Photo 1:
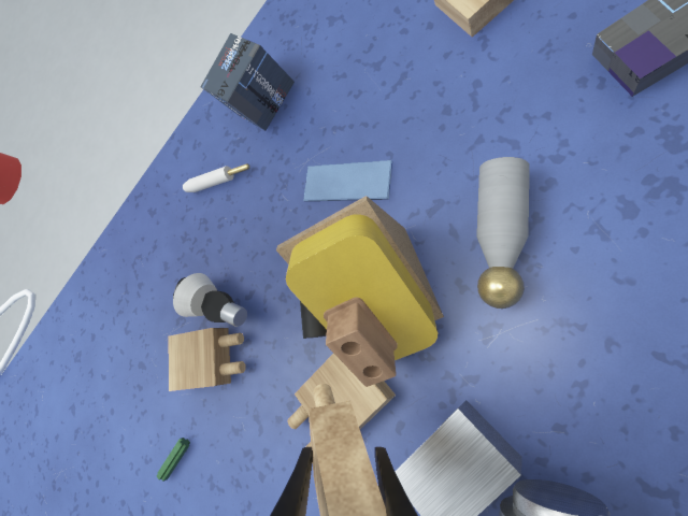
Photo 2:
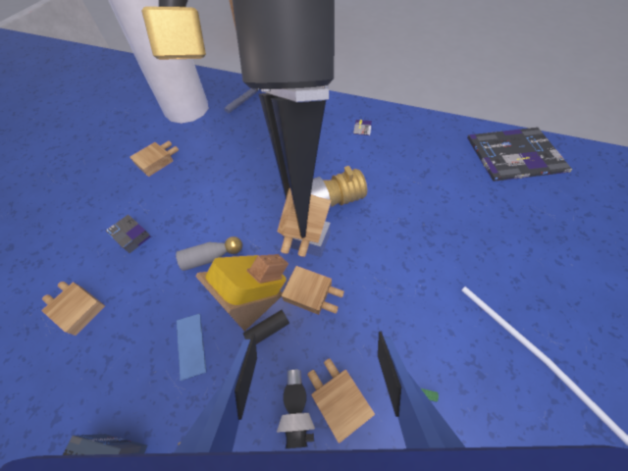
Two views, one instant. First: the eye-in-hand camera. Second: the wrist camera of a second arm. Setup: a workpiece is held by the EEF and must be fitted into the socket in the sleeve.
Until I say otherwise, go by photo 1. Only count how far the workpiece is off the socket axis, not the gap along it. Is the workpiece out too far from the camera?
Yes
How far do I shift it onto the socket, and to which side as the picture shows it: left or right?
15.5 mm to the right
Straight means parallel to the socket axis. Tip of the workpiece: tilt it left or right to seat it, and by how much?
Right by 14.6°
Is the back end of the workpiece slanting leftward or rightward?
It slants rightward.
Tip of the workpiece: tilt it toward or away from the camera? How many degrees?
Toward, 9.4°
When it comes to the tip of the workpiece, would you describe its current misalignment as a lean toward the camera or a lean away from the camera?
Away
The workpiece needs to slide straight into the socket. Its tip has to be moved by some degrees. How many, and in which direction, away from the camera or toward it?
9.4 degrees, toward the camera.
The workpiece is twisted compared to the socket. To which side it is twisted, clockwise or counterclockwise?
Clockwise
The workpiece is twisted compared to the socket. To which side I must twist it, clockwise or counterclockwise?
Counterclockwise
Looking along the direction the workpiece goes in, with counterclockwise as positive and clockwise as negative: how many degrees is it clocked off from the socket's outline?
-32.6°
